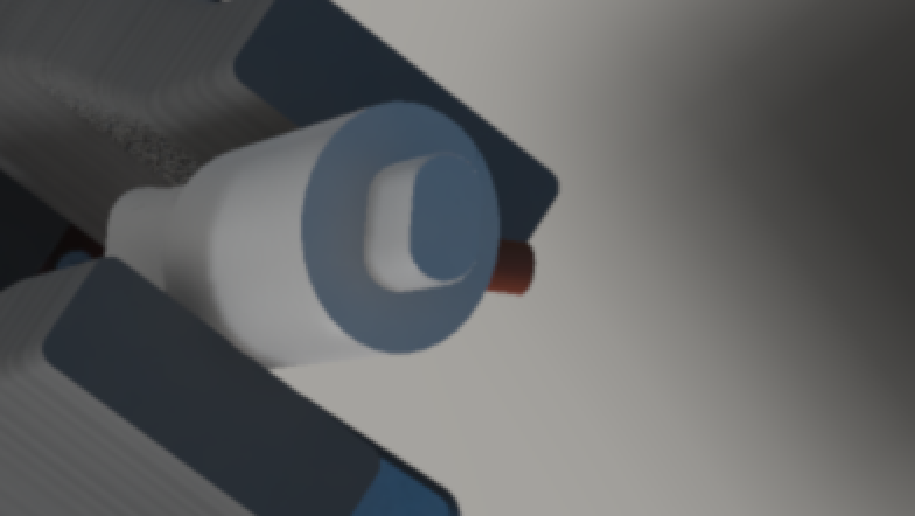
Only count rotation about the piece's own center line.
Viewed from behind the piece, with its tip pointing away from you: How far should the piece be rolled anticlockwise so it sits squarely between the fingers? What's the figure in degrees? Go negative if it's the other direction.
30

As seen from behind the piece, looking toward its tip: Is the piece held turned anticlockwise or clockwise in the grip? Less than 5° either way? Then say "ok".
Clockwise

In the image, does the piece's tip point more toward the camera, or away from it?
Toward

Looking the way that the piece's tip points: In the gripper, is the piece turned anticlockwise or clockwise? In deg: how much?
30° clockwise
